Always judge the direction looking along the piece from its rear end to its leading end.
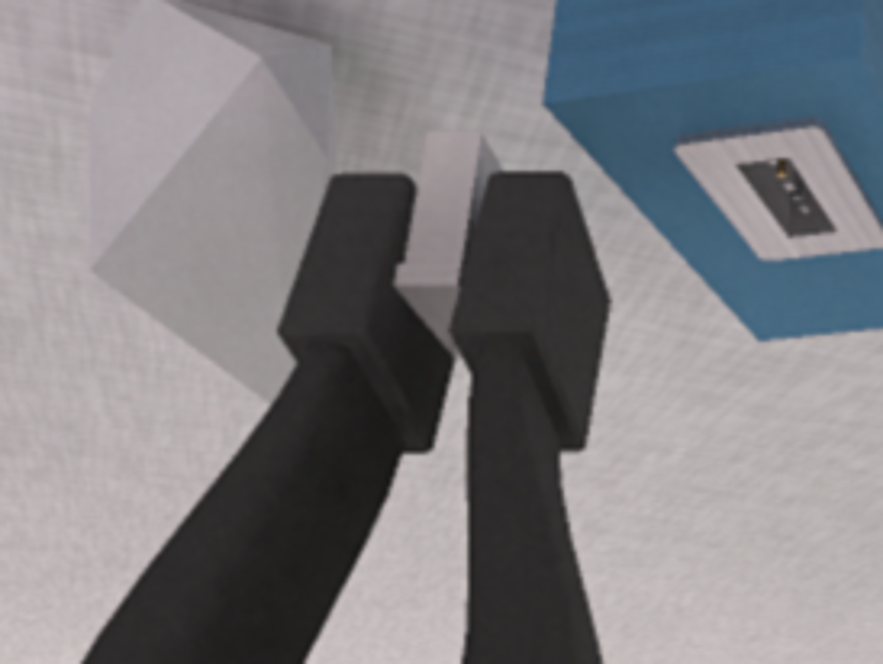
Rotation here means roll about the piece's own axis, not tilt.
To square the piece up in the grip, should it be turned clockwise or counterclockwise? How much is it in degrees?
0 degrees
